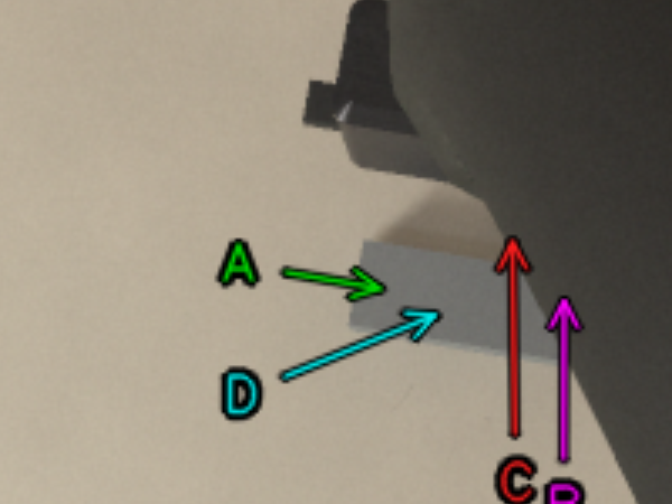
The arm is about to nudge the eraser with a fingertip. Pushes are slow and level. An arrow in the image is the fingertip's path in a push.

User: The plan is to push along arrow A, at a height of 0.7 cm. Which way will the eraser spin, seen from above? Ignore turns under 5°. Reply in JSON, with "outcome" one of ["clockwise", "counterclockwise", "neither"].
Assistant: {"outcome": "neither"}
